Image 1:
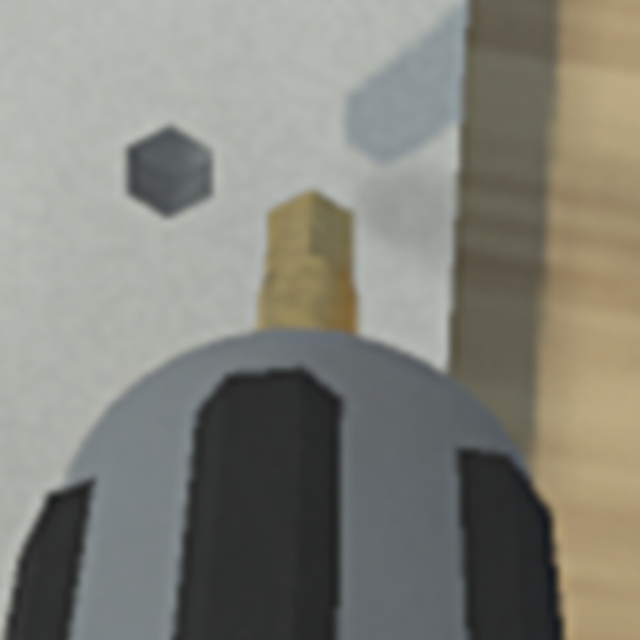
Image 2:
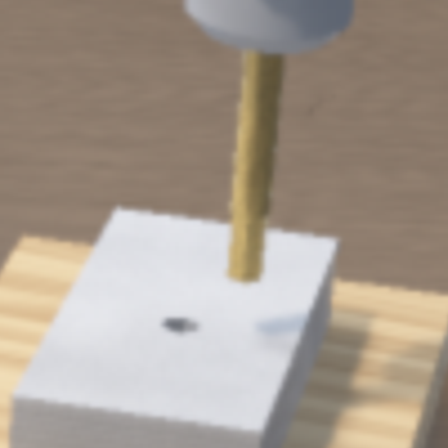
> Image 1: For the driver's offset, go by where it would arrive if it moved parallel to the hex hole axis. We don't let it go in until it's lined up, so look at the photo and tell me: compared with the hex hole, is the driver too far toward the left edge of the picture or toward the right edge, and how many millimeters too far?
Toward the right edge, 8.3 mm

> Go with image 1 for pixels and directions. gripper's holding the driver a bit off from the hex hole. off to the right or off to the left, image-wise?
to the right
